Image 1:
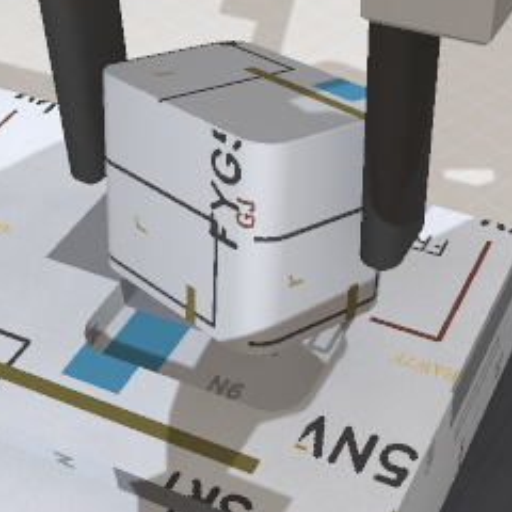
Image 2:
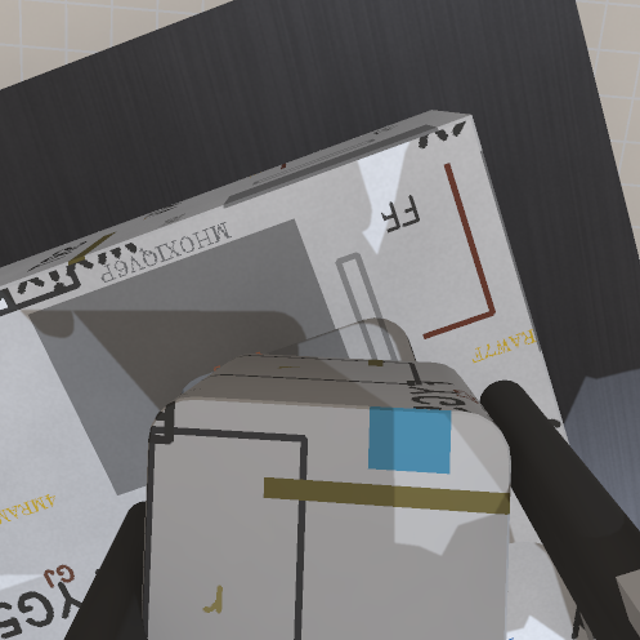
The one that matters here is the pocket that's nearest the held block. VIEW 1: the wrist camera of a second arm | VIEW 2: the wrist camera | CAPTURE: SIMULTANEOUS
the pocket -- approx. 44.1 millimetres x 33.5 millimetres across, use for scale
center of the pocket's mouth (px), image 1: [223, 315]
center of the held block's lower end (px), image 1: [241, 280]
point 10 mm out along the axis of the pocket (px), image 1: [218, 275]
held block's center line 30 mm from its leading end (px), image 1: [247, 116]
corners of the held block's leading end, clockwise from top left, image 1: [96, 260], [232, 214], [390, 302], [252, 365]
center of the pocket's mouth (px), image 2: [312, 428]
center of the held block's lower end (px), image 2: [338, 450]
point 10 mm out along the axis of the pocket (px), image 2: [313, 458]
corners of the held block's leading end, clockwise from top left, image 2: [220, 351], [467, 363], [462, 553], [214, 534]
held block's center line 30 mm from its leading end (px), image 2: [325, 524]
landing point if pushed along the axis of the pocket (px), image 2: [335, 419]
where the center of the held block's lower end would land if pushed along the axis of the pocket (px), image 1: [245, 322]

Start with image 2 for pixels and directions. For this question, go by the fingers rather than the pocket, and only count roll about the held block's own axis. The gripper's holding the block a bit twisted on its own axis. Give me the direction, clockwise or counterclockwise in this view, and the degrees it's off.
Clockwise, 21.4°

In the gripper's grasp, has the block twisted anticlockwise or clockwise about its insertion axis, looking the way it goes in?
Clockwise

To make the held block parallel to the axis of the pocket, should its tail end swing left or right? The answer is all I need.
right

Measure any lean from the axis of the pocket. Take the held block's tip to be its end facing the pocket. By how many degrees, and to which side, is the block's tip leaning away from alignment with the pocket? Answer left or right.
5.5 degrees, right

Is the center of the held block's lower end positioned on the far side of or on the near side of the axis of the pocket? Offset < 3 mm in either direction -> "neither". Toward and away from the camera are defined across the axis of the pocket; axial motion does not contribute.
neither

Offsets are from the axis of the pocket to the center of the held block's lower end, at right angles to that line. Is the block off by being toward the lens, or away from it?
Toward the lens, 1 mm.

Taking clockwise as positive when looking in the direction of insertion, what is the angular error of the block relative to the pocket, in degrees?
21.2°

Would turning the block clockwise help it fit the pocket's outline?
No.

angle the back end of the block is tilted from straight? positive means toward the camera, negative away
+15.0°

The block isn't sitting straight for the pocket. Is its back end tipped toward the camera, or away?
Toward

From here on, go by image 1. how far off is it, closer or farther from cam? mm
closer, 2 mm

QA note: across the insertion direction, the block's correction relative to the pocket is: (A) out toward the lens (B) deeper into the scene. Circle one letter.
B
